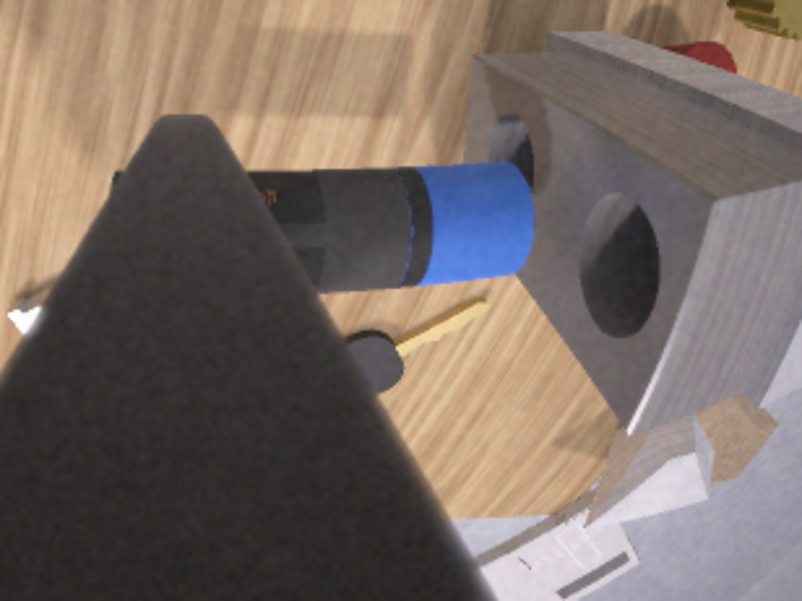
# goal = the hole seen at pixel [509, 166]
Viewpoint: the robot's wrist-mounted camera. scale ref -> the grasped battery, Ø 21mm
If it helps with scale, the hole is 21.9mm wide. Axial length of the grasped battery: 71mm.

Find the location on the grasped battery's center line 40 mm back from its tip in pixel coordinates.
(295, 232)
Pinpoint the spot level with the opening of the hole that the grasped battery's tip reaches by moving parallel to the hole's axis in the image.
(538, 215)
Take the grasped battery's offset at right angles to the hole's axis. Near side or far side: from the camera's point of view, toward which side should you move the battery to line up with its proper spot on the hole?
Far side
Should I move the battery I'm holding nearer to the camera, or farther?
I should move it farther.
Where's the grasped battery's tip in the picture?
(505, 218)
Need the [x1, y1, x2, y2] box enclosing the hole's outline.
[488, 113, 534, 219]
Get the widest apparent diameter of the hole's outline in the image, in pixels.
106 px
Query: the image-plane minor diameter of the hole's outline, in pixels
46 px
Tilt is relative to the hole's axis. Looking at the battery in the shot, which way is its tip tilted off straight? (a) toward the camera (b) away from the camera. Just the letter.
b
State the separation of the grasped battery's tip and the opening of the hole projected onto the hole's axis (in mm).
7 mm
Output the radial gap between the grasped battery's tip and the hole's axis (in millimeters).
15 mm
